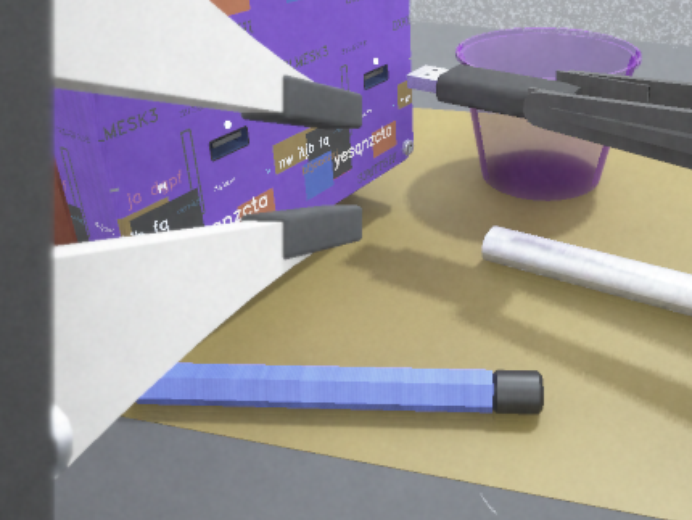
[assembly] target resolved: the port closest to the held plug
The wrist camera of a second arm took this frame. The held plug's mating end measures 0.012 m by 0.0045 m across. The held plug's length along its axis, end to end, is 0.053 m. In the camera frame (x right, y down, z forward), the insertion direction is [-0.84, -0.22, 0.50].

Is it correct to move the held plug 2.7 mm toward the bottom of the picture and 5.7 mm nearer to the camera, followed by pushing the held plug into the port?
No. Tilt the held plug's rear end 4.0 degrees nearer to the camera, pivoting on its tip. Then make that move, and slide it straight in.
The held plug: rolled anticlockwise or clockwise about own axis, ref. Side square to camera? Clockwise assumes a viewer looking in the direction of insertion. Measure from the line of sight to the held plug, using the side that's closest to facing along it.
anticlockwise
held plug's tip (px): (415, 76)
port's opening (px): (376, 76)
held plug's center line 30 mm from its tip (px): (500, 92)
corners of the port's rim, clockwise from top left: (364, 74), (387, 64), (387, 78), (365, 89)
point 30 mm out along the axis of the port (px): (454, 92)
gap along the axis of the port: 11.4 mm
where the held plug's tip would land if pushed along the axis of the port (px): (387, 70)
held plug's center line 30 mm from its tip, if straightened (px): (497, 91)
